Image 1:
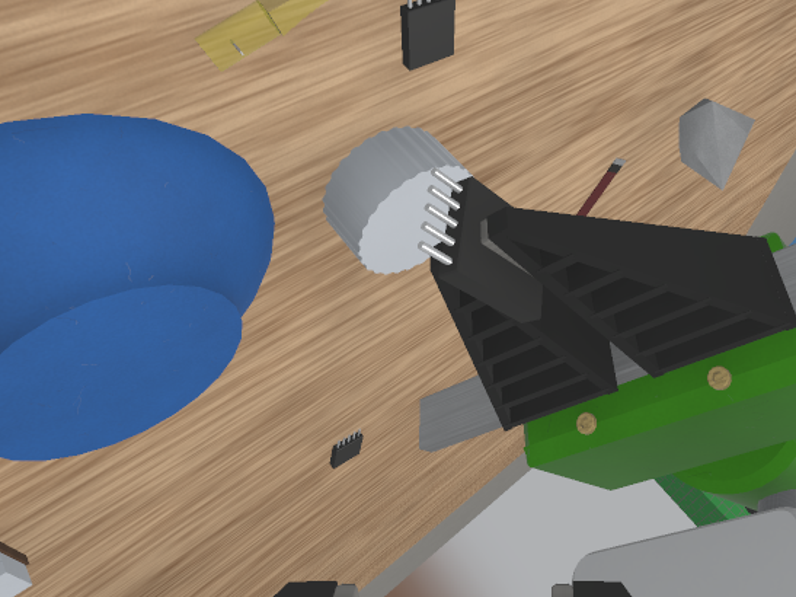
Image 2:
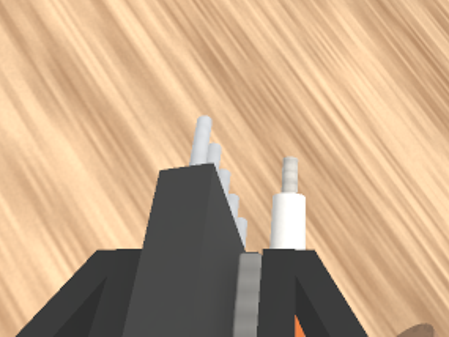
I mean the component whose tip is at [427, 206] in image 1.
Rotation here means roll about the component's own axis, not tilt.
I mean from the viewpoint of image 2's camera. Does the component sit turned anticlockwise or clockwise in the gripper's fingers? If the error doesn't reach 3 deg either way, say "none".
anticlockwise

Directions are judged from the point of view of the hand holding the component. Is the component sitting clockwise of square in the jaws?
no

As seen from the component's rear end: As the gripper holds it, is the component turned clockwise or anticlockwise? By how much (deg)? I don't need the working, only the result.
anticlockwise, 11 deg

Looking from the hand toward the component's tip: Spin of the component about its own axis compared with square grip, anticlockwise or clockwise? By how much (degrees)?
anticlockwise, 11 deg
